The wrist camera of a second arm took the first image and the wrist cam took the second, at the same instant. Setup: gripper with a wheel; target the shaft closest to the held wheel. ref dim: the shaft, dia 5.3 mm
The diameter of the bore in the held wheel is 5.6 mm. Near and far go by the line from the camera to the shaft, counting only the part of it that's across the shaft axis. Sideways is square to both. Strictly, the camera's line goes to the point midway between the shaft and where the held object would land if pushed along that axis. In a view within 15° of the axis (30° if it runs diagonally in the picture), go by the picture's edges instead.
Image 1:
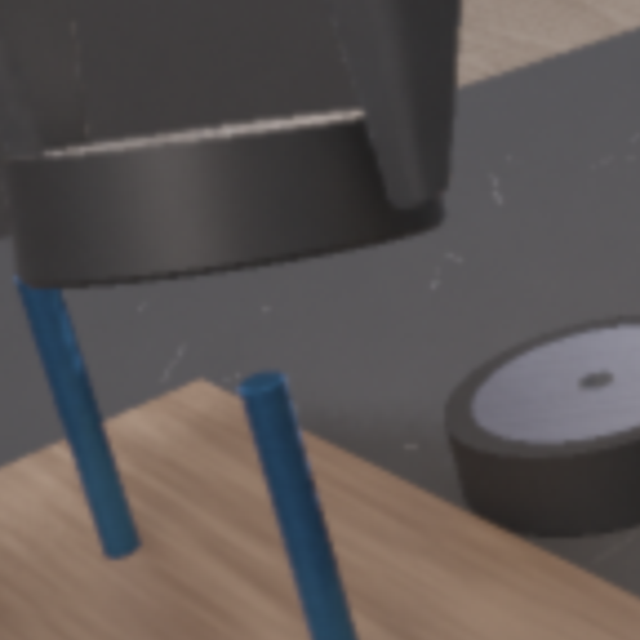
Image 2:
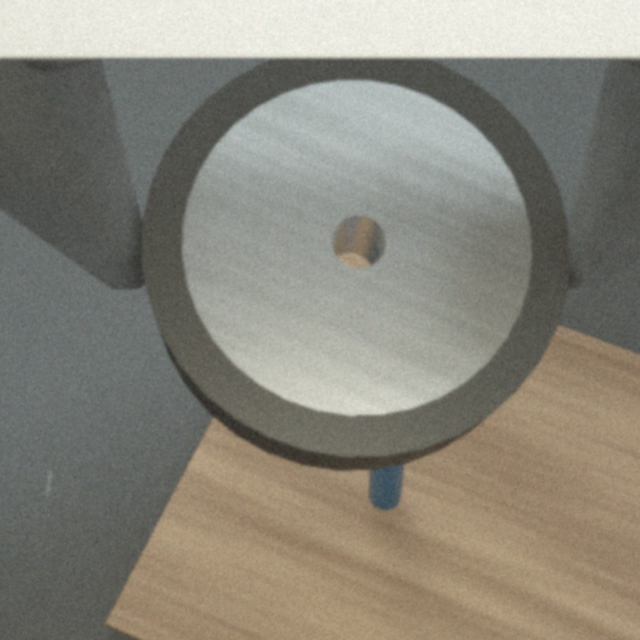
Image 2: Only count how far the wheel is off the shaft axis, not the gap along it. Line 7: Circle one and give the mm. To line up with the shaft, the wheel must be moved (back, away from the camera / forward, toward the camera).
Forward, toward the camera, 3.3 mm
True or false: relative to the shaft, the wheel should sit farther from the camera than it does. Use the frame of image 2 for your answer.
False
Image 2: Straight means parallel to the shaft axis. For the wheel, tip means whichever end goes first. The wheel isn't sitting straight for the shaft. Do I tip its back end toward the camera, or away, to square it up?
Away
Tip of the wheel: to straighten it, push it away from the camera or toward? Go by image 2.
Toward
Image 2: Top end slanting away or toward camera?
toward
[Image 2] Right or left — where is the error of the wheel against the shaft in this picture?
Left
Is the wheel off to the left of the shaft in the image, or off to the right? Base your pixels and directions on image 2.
It's off to the left.
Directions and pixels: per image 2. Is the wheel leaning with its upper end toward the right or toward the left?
Its upper end is leaning toward the right.
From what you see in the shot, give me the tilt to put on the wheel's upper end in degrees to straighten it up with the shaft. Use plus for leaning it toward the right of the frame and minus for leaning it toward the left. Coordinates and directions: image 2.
-5.2°
